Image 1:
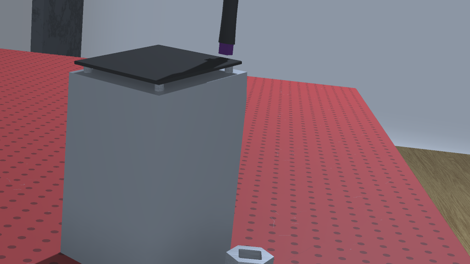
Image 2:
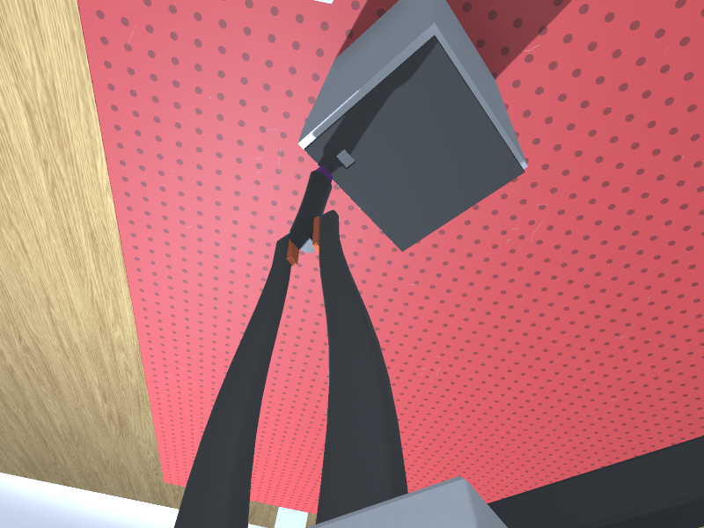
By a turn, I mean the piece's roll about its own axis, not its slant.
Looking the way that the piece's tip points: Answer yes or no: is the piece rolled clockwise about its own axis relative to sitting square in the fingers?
No
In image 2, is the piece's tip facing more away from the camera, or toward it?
Away
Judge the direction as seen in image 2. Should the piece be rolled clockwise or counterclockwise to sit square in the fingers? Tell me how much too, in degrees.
Clockwise, 9°
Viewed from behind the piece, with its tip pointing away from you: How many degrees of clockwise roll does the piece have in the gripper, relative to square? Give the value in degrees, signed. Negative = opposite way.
-9
